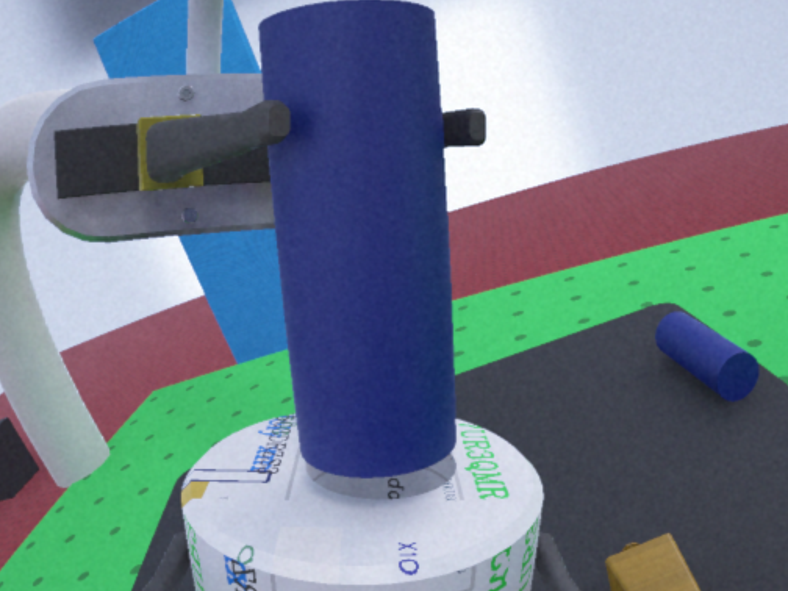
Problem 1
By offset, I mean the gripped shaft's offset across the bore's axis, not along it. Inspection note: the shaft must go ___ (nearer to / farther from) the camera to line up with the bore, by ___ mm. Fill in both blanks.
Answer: Farther from, 10.3 mm
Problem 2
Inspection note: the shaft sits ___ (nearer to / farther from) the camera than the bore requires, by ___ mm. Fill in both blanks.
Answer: Nearer to, 10.3 mm
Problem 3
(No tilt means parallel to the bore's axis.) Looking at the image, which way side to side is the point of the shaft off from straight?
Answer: Right
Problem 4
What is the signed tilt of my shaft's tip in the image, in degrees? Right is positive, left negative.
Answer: 4°
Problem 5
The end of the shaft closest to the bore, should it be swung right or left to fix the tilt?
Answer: It should be swung left.
